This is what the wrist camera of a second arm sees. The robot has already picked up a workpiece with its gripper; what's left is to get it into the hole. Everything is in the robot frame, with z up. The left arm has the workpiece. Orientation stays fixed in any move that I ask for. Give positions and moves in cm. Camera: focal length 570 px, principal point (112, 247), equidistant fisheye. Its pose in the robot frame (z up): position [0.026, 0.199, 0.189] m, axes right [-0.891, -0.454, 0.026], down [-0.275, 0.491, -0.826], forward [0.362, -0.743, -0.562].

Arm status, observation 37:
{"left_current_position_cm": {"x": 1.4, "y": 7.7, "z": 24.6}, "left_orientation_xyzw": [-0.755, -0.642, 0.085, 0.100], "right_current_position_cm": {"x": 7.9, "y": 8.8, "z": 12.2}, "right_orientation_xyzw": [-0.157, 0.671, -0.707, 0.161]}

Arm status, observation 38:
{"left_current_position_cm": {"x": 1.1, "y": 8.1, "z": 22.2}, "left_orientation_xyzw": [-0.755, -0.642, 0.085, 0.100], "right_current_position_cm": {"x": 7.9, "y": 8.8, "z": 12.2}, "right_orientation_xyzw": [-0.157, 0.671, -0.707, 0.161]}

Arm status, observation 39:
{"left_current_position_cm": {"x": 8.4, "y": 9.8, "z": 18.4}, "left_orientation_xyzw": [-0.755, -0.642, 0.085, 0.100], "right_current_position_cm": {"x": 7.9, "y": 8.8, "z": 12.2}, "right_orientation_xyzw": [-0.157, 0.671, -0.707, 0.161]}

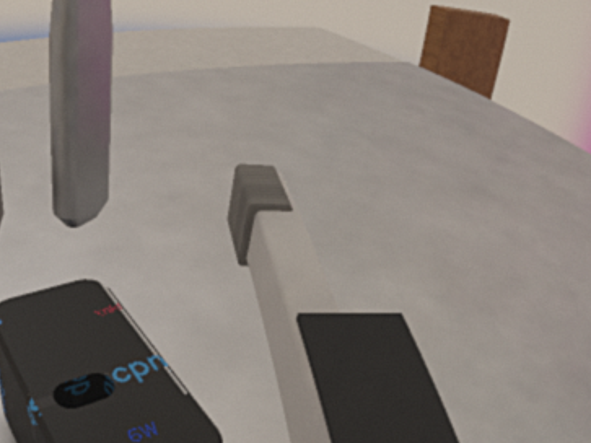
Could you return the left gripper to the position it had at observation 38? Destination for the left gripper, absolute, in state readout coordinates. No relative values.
{"x": 1.1, "y": 8.1, "z": 22.2}
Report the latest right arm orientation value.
[-0.157, 0.671, -0.707, 0.161]
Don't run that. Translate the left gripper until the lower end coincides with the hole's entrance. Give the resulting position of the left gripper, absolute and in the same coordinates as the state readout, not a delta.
{"x": 8.5, "y": 9.6, "z": 12.1}
